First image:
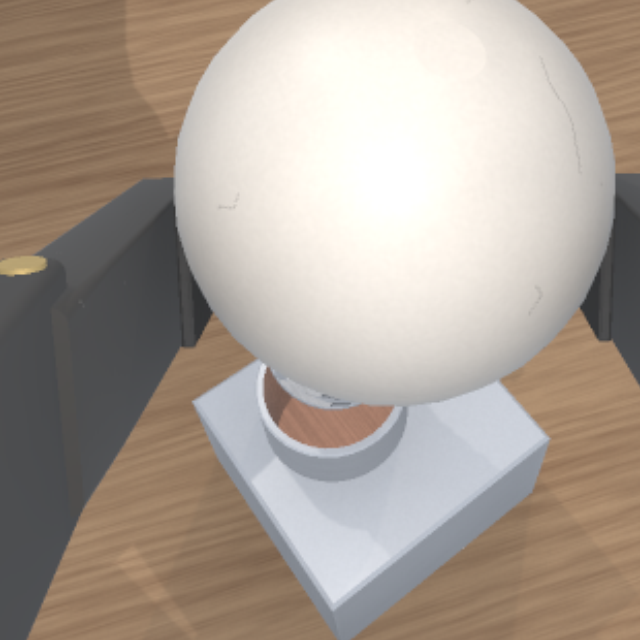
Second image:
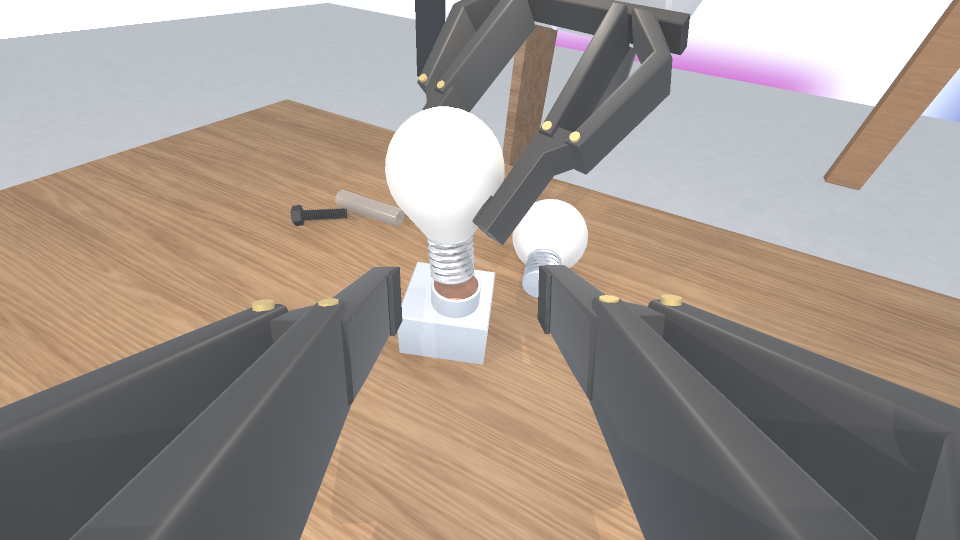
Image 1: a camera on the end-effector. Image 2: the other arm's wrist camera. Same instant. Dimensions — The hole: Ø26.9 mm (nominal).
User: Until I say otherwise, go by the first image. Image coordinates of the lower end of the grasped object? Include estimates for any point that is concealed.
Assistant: [331, 347]
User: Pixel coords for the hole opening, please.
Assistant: [331, 382]
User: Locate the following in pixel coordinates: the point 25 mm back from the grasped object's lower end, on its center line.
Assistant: [353, 292]
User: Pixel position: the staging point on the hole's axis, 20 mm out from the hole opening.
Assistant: [324, 335]
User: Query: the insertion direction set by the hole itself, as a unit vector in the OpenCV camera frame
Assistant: [-0.02, 0.59, 0.81]
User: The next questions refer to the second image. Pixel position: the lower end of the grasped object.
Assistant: [452, 273]
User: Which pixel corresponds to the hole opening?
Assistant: [456, 283]
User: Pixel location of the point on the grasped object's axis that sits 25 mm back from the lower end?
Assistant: [450, 234]
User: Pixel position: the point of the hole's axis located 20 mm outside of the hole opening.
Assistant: [457, 258]
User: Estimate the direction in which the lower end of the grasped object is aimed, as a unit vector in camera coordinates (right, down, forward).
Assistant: [0.02, 0.87, 0.50]
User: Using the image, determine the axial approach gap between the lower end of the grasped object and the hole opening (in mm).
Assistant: 9.6
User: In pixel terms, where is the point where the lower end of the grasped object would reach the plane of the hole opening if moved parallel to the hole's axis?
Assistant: [452, 285]
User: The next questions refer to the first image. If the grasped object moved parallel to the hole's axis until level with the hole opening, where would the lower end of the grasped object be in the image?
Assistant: [334, 368]
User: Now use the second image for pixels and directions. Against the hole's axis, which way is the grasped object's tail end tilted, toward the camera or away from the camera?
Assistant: away
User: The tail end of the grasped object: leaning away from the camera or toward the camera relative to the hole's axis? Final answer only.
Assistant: away
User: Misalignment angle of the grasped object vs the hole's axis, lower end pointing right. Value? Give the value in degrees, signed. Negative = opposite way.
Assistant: +5.5
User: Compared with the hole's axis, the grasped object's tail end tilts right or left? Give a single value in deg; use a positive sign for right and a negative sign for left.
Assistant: -5.5
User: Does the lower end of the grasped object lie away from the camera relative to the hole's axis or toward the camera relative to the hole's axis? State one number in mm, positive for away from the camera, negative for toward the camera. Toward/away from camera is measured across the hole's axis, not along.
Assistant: -1.7
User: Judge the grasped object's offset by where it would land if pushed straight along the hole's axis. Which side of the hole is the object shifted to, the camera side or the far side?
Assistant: The camera side, 1.7 mm.
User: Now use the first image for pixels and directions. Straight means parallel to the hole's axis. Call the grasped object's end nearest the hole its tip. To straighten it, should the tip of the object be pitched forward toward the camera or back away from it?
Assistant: The tip should be pitched forward toward the camera.
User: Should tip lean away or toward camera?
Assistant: toward
